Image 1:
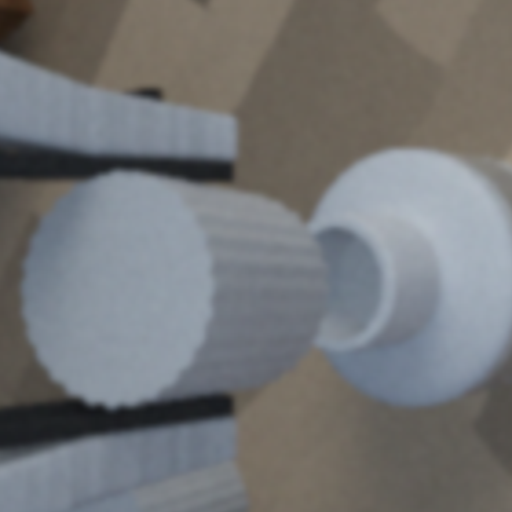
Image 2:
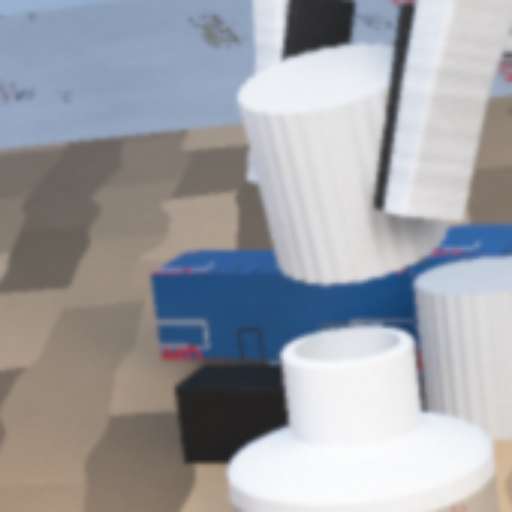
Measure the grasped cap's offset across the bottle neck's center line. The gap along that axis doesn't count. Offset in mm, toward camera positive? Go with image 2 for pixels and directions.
-2.6 mm

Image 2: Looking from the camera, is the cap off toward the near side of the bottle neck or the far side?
Far side

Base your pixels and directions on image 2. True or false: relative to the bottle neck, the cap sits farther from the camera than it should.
True

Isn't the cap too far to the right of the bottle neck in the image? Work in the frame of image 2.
Yes

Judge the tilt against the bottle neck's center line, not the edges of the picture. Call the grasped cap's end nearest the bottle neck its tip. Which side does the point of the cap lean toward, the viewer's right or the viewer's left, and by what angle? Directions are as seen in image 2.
The viewer's right, 6°

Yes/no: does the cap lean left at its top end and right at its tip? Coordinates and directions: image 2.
yes

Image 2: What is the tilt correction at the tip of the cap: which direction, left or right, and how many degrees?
Left, 6°

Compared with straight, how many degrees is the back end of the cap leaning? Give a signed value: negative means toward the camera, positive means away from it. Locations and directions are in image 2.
-9°

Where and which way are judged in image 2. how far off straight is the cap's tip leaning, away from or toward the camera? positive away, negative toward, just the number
+9°
